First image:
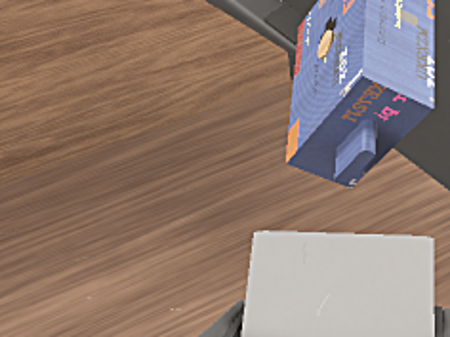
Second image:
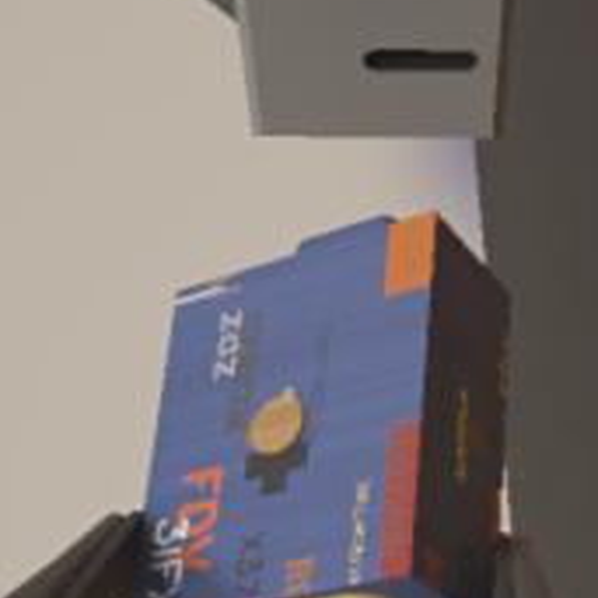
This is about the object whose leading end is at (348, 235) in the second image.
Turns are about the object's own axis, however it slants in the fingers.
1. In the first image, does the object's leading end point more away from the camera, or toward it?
toward
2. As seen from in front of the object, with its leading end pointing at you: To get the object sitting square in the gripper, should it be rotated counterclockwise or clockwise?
counterclockwise
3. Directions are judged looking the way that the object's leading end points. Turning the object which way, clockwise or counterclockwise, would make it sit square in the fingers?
clockwise
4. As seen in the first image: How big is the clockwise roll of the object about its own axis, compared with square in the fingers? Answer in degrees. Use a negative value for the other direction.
30.9
